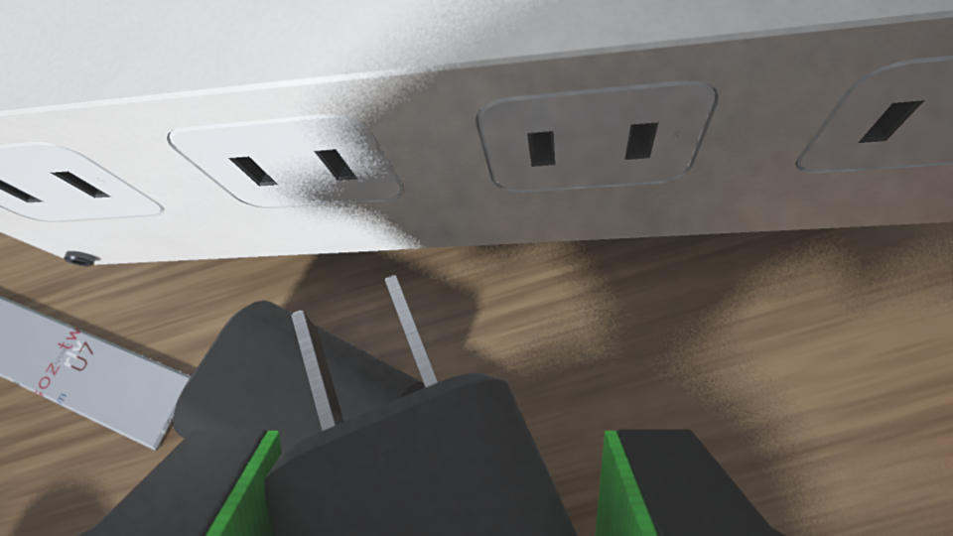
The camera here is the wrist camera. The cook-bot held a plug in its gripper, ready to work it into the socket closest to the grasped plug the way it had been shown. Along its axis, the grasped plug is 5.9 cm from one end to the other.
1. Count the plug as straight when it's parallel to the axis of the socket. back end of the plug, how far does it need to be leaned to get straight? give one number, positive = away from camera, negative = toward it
+16°
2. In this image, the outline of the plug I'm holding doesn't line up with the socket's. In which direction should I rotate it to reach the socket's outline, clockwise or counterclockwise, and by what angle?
Counterclockwise, 9°.
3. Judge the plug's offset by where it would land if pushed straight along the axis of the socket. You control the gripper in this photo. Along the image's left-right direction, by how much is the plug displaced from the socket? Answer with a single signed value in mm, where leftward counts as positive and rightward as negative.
-9.7 mm
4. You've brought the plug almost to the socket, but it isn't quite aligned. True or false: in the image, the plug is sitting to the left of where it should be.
False
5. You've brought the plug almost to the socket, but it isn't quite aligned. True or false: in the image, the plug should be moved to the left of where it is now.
True
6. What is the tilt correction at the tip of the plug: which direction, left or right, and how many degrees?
Right, 20°
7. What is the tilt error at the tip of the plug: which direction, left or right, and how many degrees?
Left, 20°
